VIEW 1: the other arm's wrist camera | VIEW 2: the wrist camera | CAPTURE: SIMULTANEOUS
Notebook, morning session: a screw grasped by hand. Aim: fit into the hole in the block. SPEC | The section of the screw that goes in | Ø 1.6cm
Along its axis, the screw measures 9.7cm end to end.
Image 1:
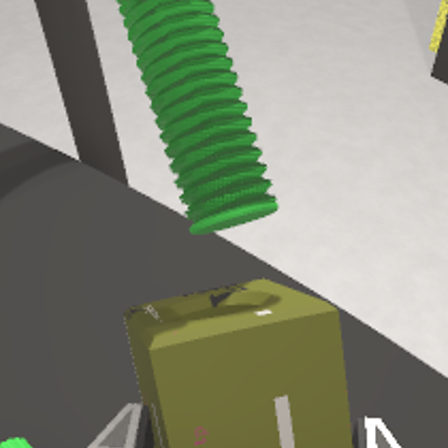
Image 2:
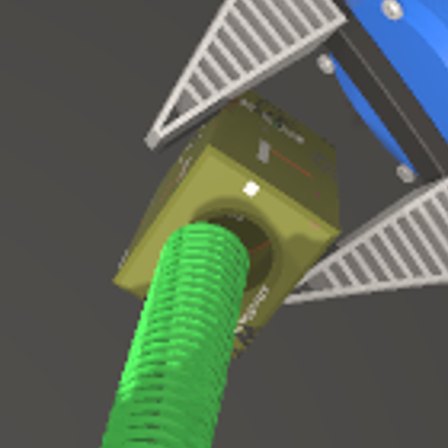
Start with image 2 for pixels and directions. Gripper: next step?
Tilt the screw's rear end 13 degrees towards the camera, pivoting on its leading end. Move the screw 4.3 mm right and 4.5 mm away from the camera. Then slide it straight in.
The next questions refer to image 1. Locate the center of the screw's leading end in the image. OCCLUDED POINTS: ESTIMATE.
[235, 222]
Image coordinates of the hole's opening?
[212, 305]
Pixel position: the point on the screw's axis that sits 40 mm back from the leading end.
[168, 14]
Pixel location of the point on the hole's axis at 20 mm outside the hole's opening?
[193, 192]
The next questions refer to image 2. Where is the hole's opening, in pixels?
[229, 258]
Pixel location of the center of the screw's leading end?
[205, 256]
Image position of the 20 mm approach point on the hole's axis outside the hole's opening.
[220, 296]
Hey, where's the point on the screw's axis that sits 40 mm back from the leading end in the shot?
[170, 395]
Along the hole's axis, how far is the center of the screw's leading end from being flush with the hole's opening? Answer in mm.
13.8 mm
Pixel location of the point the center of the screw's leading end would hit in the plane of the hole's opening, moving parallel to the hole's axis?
[212, 232]
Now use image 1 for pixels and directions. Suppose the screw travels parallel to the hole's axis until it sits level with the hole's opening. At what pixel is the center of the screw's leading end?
[247, 300]
